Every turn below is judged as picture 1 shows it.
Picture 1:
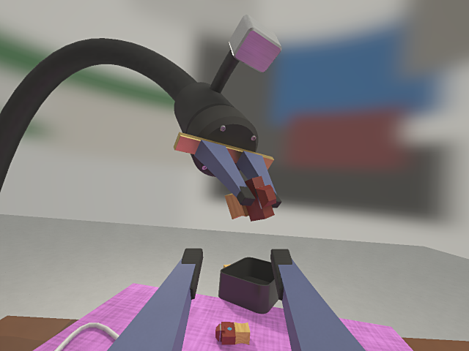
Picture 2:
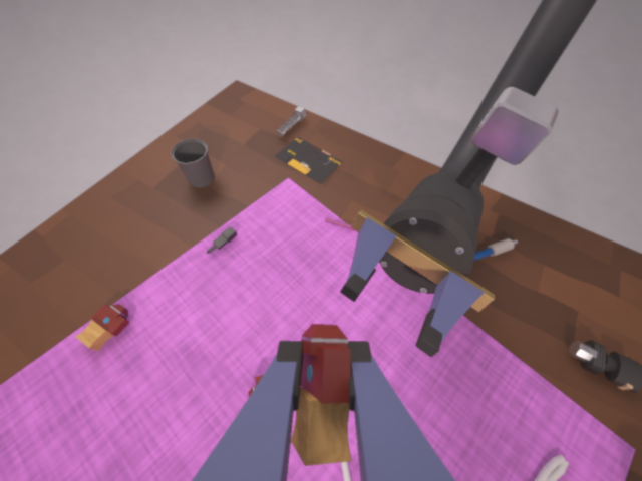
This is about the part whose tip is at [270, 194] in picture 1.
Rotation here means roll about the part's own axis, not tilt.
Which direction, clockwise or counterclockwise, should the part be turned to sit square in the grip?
Clockwise
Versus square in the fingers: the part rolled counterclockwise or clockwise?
Counterclockwise
